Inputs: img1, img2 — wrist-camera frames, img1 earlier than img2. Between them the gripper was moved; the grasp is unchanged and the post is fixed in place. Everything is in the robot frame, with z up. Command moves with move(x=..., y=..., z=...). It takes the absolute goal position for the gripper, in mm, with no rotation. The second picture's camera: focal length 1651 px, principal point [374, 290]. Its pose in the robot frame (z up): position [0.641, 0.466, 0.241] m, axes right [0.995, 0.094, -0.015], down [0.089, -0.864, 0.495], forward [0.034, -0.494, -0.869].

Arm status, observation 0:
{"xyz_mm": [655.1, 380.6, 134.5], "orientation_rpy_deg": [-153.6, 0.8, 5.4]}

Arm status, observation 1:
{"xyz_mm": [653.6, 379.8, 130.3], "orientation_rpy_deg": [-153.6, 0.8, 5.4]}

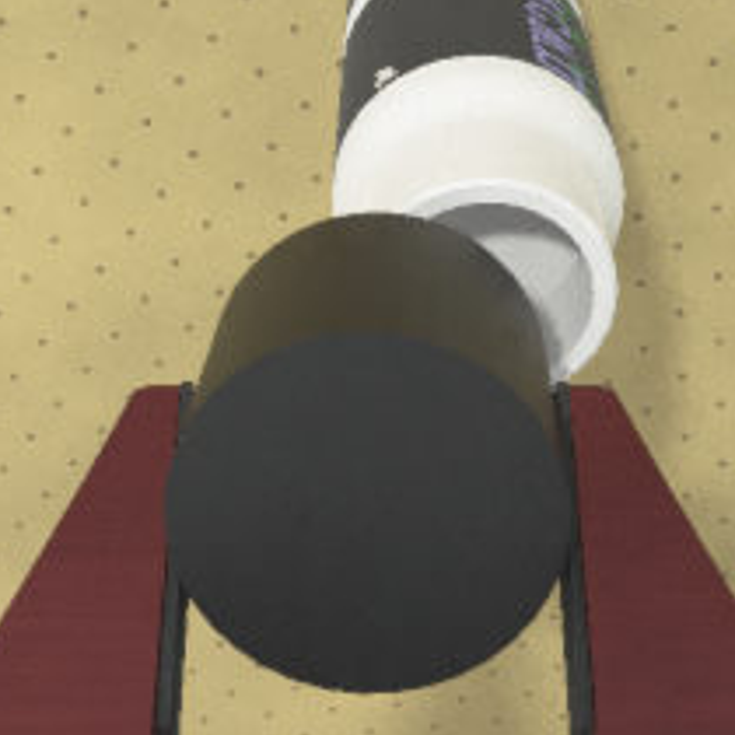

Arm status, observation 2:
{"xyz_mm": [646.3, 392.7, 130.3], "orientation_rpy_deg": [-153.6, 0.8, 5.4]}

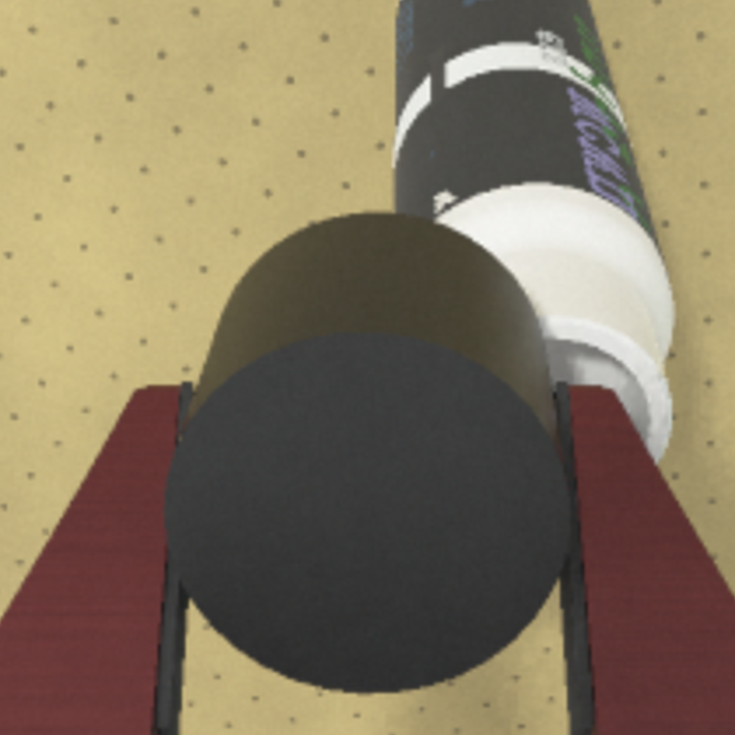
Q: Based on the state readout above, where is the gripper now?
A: [646.3, 392.7, 130.3]
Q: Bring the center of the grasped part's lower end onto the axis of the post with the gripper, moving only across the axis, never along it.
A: move(x=662.7, y=383.0, z=130.3)
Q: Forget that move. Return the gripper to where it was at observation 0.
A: move(x=655.1, y=380.6, z=134.5)
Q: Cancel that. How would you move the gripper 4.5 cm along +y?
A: move(x=646.3, y=437.7, z=130.3)
